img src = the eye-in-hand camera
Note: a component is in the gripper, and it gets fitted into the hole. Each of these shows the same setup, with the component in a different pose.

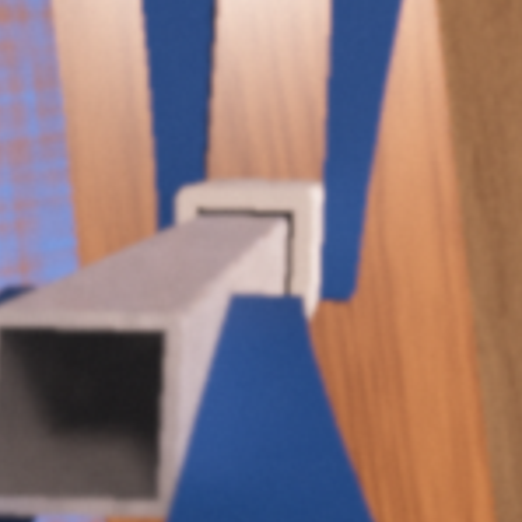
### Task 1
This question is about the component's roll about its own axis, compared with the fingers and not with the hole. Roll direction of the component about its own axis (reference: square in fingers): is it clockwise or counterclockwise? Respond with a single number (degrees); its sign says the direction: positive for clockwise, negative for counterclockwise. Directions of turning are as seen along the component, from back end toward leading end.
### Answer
0
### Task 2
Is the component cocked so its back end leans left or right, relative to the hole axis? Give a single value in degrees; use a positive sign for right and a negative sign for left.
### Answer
0
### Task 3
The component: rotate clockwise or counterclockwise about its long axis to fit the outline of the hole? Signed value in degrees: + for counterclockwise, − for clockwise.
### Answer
0
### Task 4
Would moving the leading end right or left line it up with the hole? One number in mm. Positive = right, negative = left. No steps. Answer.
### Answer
0
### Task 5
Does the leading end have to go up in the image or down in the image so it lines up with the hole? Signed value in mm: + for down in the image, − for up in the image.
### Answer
0
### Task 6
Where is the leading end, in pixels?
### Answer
[238, 262]
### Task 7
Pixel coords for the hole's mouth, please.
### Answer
[243, 258]
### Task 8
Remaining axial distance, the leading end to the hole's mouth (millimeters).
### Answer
Hard to tell from nearly end-on: about 0 to 13 mm. A look from the side would help.

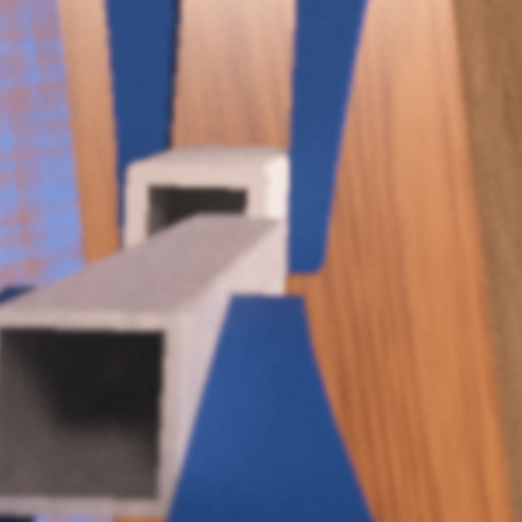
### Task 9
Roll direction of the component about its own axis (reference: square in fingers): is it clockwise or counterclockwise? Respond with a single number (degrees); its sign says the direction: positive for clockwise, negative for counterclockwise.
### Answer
0
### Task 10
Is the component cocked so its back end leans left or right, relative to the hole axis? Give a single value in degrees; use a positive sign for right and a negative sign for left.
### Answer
+1
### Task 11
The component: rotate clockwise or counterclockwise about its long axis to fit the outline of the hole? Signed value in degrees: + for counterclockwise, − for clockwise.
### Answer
0
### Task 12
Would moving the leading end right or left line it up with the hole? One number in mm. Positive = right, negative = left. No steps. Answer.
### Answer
-5
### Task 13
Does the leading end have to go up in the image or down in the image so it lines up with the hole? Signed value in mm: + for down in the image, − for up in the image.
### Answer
-3
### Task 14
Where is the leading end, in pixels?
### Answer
[238, 262]
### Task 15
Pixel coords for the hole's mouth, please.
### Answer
[195, 236]
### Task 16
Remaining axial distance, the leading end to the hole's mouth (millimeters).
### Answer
Hard to tell from nearly end-on: about 0 to 4 mm. A look from the side would help.

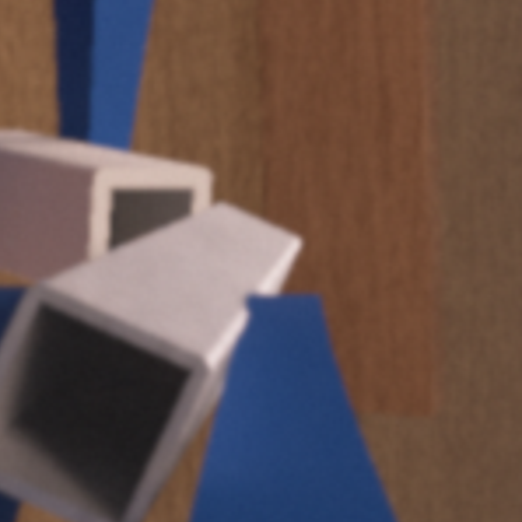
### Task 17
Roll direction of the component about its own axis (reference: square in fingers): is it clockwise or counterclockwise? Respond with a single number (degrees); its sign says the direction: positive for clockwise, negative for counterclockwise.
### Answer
+23
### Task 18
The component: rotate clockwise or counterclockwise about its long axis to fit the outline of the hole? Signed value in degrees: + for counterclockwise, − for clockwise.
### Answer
+23
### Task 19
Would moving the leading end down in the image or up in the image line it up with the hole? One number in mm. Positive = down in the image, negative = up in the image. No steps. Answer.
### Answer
-1
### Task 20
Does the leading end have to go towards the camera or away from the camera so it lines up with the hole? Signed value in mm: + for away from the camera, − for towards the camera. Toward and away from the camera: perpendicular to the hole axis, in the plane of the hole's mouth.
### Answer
+1
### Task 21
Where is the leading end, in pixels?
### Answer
[239, 262]
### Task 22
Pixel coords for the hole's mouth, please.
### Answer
[150, 233]
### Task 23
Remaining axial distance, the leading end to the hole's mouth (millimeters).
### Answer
24 mm

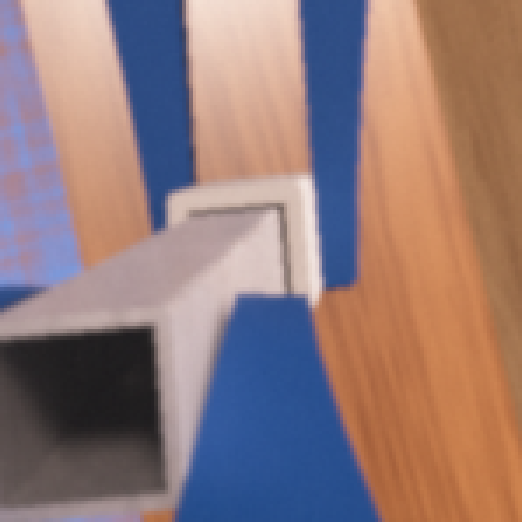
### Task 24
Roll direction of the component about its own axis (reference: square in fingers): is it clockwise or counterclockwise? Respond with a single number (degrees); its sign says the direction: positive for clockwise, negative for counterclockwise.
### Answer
-7
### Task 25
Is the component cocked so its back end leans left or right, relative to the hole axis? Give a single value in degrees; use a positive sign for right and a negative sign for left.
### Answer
0
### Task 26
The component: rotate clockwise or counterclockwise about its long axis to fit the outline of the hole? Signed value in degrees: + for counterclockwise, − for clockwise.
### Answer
0
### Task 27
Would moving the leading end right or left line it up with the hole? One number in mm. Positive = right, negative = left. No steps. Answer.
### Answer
0
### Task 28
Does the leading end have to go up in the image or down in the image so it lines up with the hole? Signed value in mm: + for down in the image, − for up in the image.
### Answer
0
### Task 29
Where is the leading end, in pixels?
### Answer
[235, 258]
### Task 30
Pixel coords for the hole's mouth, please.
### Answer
[240, 255]
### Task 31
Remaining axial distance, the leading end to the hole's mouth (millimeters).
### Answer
Hard to tell from nearly end-on: about 0 to 13 mm. A look from the side would help.
